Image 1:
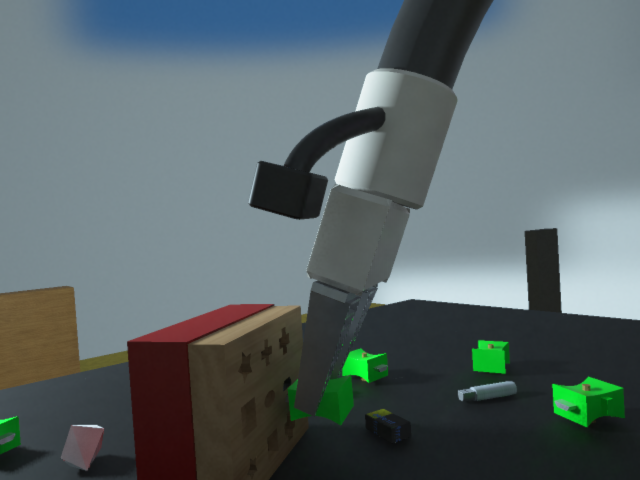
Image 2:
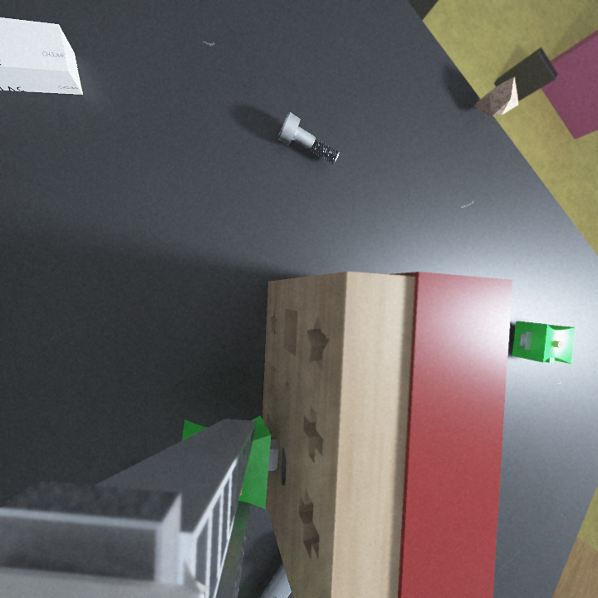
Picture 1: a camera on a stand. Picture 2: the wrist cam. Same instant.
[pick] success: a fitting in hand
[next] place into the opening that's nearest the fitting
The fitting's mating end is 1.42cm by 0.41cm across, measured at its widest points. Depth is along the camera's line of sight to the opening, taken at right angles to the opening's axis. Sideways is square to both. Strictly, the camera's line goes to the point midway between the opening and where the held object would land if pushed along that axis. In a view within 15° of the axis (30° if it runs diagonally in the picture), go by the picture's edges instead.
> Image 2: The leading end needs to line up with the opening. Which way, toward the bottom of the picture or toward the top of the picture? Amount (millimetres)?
5.0 mm down

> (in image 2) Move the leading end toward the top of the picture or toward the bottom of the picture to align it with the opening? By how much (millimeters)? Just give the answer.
5.0 mm down

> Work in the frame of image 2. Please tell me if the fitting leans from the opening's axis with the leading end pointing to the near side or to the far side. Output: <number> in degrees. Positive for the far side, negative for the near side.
+2

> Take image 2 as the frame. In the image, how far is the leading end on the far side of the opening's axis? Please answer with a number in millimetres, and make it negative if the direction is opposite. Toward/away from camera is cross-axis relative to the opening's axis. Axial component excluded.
+6.6

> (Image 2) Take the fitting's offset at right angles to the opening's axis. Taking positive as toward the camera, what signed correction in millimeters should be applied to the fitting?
+6.6 mm
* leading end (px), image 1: [288, 395]
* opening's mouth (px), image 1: [287, 383]
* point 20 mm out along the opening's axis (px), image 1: [314, 384]
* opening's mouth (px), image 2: [283, 468]
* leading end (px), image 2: [276, 456]
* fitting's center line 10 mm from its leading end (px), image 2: [255, 458]
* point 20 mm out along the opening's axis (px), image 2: [237, 476]
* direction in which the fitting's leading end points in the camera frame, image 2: [0.94, 0.09, 0.33]
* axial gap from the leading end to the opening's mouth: 1.0 mm
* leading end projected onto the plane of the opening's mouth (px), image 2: [278, 456]
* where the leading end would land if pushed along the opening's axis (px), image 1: [287, 395]

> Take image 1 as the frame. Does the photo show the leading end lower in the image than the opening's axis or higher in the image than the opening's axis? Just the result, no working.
lower
